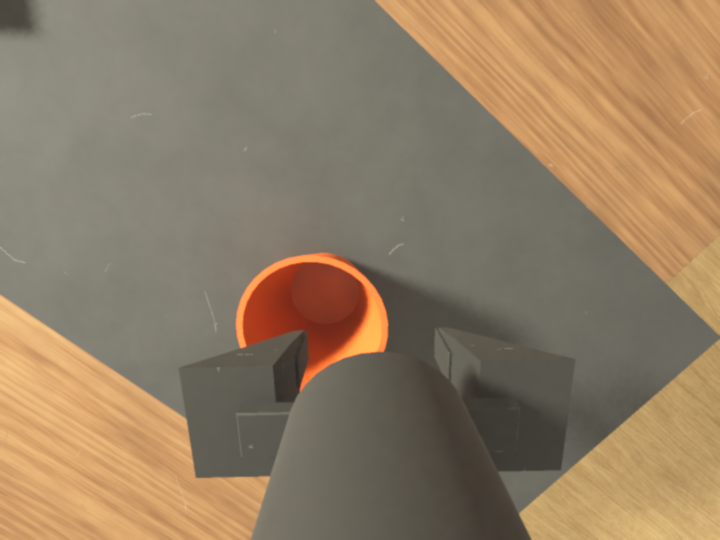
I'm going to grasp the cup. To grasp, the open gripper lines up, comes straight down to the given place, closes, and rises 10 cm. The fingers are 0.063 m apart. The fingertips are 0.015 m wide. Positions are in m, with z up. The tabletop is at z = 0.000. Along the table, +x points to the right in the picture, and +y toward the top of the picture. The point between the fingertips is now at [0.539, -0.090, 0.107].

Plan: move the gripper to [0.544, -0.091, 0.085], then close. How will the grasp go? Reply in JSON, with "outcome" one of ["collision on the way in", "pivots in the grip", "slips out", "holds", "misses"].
{"outcome": "misses"}

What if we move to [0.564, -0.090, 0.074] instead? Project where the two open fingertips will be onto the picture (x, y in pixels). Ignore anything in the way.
[357, 320] and [463, 318]

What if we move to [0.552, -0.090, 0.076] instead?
[337, 321] and [445, 319]

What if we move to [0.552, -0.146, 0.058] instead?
[340, 389] and [433, 387]

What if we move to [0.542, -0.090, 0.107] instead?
[313, 344] and [439, 342]

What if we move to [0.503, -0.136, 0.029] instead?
[276, 356] and [360, 354]

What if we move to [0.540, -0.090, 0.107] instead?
[310, 344] and [436, 342]

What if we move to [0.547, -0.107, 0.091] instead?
[326, 360] and [439, 358]
